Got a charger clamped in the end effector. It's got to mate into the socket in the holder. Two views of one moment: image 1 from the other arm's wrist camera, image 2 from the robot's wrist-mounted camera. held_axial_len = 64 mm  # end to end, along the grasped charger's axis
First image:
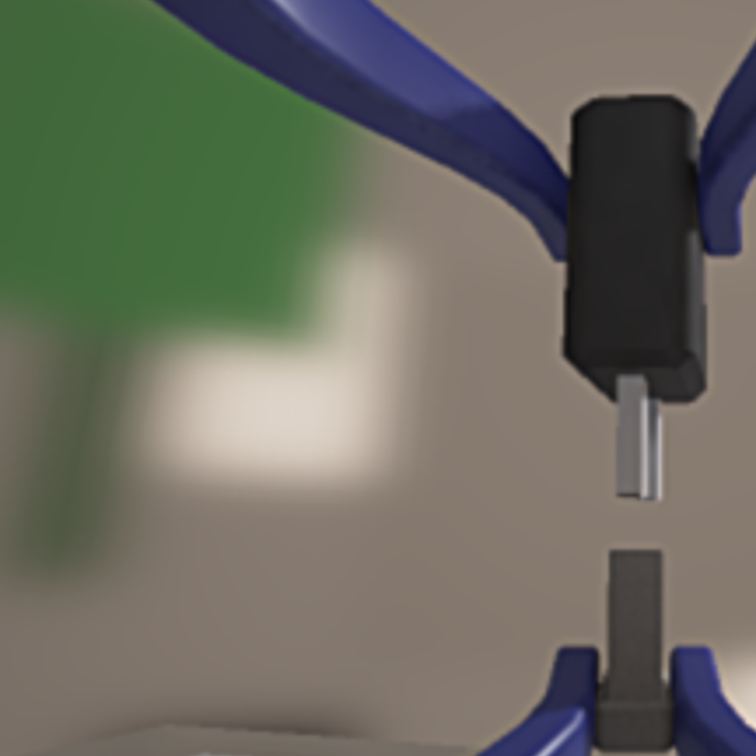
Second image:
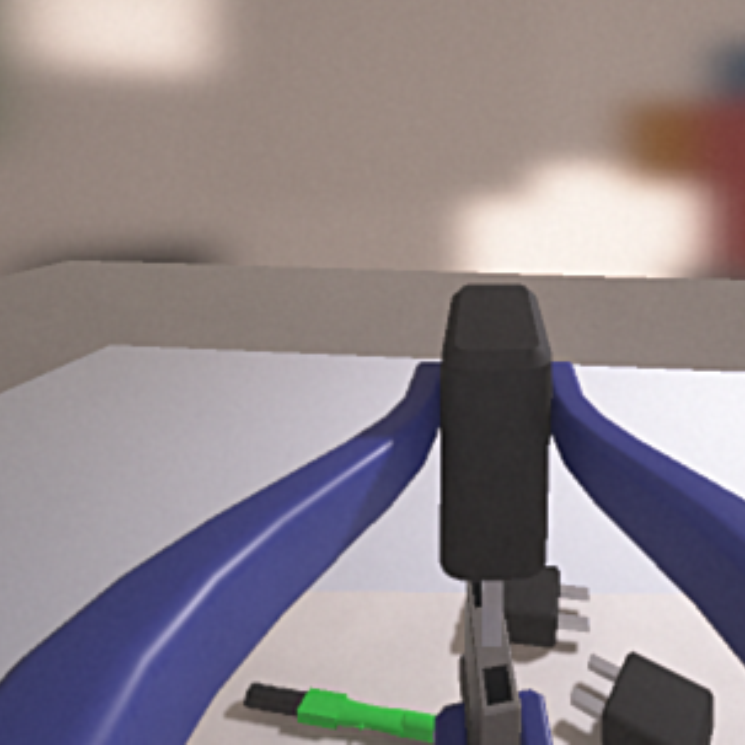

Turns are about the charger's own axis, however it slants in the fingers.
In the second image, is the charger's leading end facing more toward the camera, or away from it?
Away
